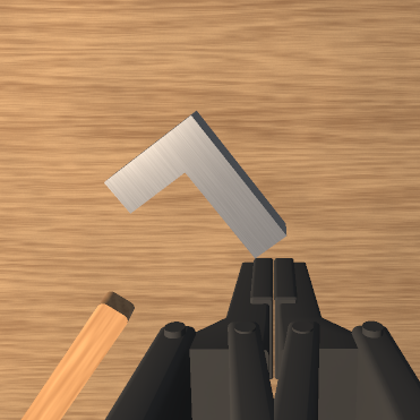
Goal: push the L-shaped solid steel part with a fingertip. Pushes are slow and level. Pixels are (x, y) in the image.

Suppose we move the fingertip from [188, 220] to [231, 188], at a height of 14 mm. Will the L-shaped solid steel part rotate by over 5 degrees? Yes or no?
Yes

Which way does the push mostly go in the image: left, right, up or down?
right
